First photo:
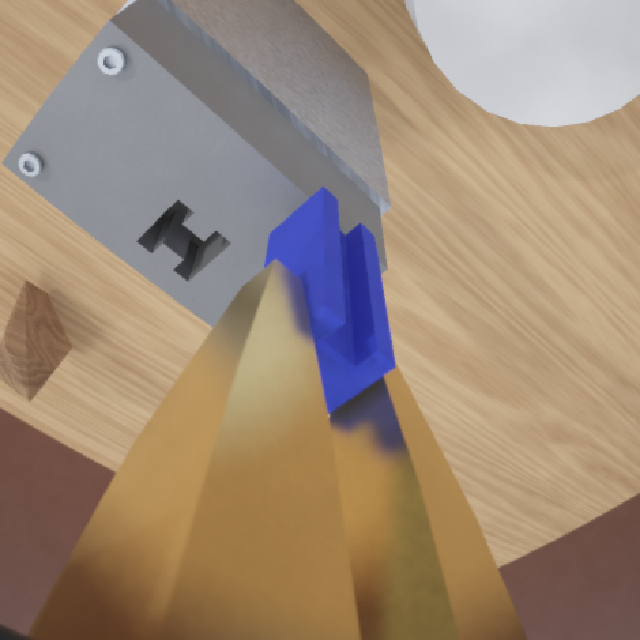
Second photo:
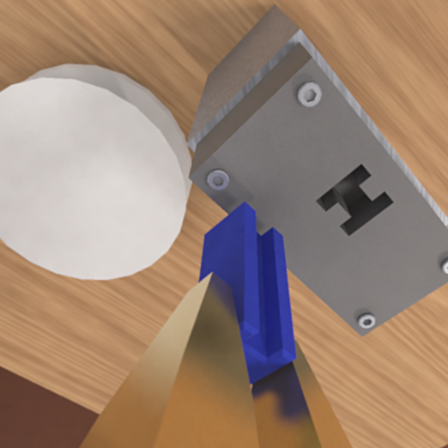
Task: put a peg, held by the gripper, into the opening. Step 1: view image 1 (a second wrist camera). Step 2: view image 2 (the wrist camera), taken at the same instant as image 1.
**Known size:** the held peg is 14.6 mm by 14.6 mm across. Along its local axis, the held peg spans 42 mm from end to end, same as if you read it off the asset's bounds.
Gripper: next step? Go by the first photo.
Tilt the peg's tail end 6.0° away from the viewer, pivoting on its tip. Shift the peg 27.7 mm to the left and 12.8 mm away from the viewer. Then push it straight in.
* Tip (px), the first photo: (322,232)
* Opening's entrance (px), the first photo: (183,242)
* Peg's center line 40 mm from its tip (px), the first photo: (322,360)
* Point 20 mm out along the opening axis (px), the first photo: (163,301)
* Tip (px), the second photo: (243,233)
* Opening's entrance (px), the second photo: (354,201)
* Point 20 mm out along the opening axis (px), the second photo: (373,239)
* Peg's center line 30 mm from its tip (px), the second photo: (243,315)
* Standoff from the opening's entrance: 5.8 mm
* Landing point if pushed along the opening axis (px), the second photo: (243,222)
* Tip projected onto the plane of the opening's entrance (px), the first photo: (322,217)
